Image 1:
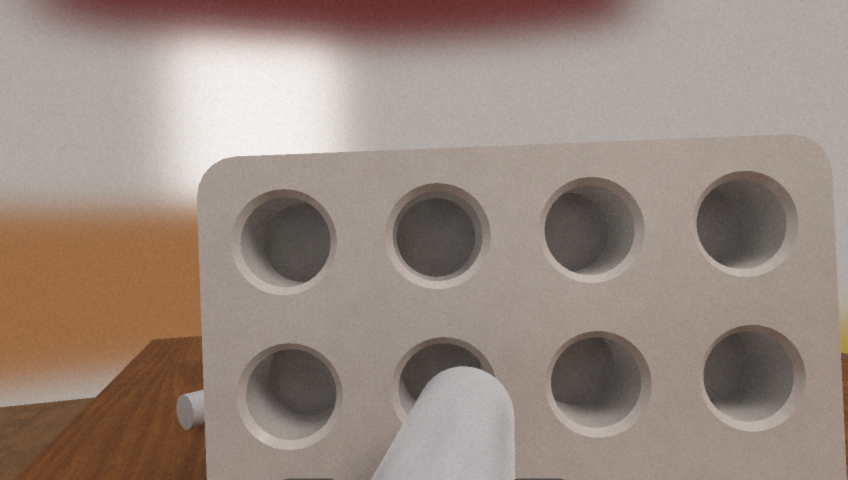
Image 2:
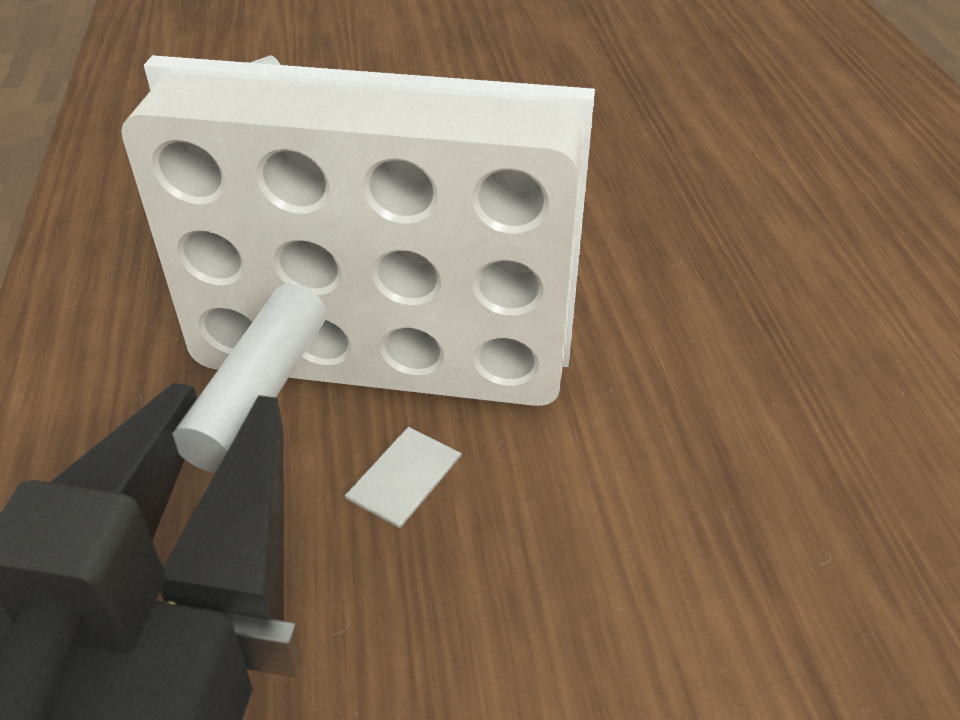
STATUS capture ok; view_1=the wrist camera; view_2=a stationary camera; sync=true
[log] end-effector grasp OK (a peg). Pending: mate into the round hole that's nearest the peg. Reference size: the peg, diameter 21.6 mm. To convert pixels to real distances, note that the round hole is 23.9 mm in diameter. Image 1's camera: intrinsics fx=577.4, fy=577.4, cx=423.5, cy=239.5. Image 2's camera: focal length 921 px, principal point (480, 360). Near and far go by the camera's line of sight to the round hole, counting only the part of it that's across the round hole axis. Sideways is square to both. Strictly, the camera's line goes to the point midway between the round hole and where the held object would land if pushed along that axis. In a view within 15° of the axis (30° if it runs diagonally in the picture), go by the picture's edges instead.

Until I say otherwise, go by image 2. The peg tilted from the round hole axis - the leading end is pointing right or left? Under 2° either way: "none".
right
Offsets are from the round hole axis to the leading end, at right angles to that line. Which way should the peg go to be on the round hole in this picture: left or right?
left
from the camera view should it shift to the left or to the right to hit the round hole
to the left
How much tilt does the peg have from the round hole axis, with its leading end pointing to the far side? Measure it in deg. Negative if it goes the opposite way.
-4
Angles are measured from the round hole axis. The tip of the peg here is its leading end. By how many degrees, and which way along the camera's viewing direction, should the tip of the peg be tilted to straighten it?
4° away from the camera
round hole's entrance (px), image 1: (443, 390)
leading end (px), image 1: (465, 414)
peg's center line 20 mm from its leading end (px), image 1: (456, 447)
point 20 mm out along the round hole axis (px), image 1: (447, 412)
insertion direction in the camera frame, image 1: [0.00, 0.01, 1.00]
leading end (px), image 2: (300, 305)
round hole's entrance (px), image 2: (307, 268)
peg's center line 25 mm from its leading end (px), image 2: (270, 349)
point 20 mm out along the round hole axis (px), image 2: (292, 300)
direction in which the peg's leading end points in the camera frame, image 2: [0.30, -0.68, 0.67]
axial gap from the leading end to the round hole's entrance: 22.2 mm
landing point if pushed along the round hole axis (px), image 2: (316, 269)
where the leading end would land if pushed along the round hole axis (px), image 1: (459, 390)
